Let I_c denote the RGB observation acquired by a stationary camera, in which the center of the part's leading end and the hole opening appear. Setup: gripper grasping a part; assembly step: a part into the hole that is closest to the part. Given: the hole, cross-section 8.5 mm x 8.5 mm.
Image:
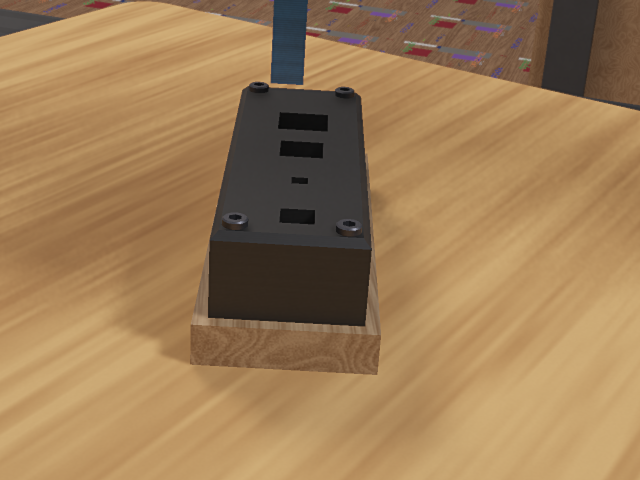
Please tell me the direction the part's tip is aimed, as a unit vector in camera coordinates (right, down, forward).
[-0.06, 0.90, 0.43]

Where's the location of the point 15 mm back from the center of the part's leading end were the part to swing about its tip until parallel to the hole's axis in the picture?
[290, 15]

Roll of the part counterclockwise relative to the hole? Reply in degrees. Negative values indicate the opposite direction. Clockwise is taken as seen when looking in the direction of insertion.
+0.9

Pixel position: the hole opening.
[297, 216]

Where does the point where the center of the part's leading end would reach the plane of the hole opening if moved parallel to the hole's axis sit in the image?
[280, 215]

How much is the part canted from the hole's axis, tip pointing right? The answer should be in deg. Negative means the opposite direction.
0.0

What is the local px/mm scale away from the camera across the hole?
1.7

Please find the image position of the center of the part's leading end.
[287, 79]

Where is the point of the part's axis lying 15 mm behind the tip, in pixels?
[290, 15]

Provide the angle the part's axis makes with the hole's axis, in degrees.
0.0°
